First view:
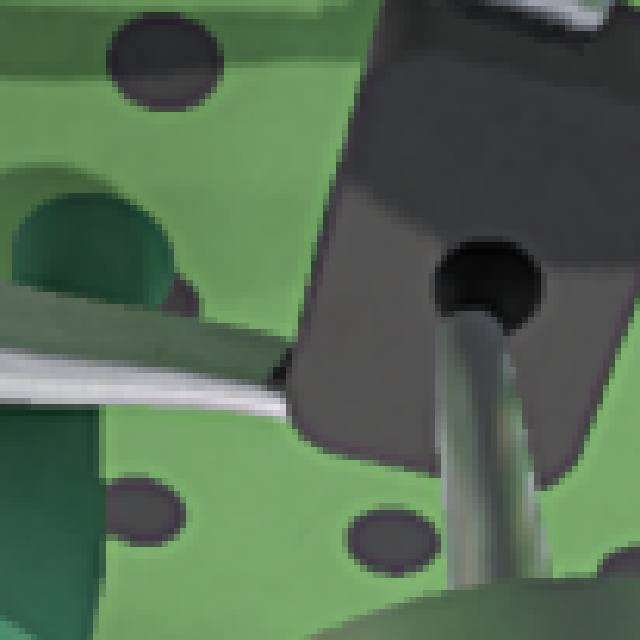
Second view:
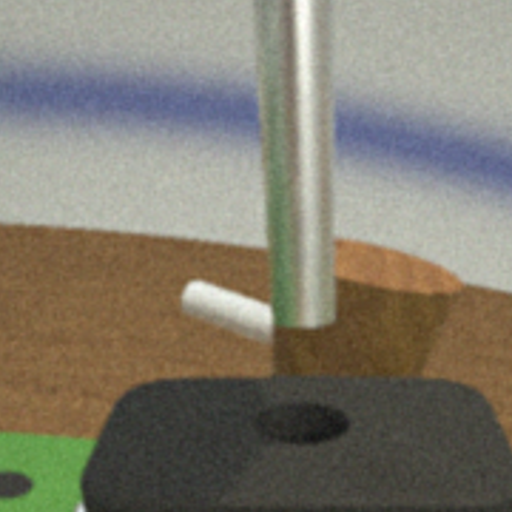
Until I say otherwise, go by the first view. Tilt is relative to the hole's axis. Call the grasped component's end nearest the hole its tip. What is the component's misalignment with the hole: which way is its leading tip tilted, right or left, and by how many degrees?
Left, 4 degrees

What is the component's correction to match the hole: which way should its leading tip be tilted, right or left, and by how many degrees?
Right, 4 degrees

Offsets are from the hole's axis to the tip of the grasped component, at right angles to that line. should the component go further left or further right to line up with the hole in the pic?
further right
